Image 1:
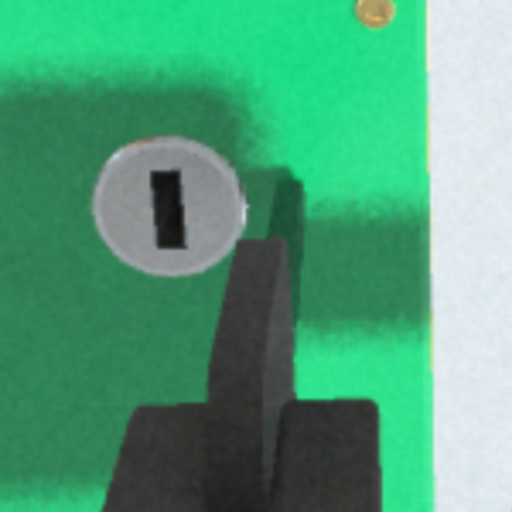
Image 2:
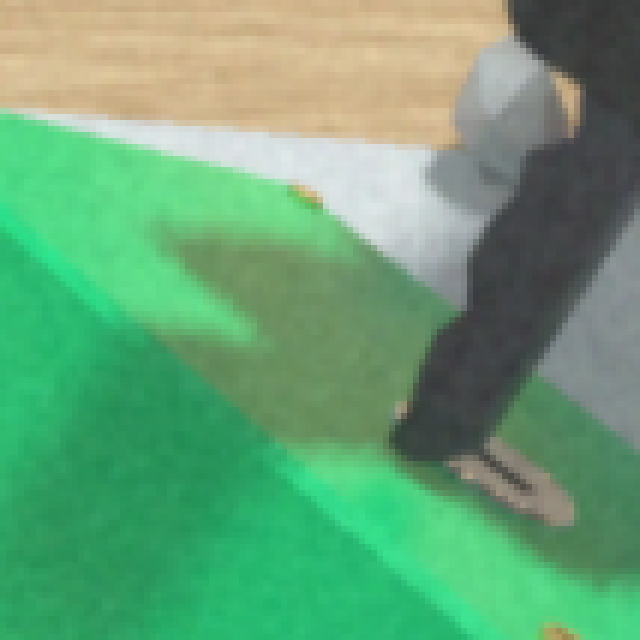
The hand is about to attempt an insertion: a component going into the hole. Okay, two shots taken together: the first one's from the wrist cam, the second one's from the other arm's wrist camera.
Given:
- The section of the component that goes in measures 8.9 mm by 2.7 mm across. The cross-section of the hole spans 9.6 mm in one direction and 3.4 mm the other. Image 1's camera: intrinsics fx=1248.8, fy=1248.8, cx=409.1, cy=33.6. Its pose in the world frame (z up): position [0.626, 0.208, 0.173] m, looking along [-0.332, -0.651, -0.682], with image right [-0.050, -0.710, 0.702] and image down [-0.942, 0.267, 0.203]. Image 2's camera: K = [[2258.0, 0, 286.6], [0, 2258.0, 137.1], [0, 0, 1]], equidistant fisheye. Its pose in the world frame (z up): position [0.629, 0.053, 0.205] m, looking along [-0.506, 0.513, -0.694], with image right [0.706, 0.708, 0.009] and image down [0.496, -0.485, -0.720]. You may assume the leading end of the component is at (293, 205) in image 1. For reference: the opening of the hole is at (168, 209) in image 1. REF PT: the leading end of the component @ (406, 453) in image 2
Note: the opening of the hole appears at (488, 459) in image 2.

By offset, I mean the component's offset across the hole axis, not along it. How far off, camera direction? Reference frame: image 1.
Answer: 4.1 mm too close to the camera.

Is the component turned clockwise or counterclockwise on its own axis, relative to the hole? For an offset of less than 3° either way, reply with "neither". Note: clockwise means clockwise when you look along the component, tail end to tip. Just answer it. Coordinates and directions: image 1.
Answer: neither

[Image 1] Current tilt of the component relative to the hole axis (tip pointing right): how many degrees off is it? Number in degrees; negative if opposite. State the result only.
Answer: 0
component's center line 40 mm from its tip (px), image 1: (262, 421)
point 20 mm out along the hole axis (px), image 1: (135, 301)
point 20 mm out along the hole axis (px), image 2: (623, 249)
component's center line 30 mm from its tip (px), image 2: (624, 111)
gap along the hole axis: 0.0002 m
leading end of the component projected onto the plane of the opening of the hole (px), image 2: (405, 455)
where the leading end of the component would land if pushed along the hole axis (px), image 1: (293, 204)

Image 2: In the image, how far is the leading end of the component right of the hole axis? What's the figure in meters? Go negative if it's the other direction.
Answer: -0.0055

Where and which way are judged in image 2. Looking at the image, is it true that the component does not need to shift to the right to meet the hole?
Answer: No
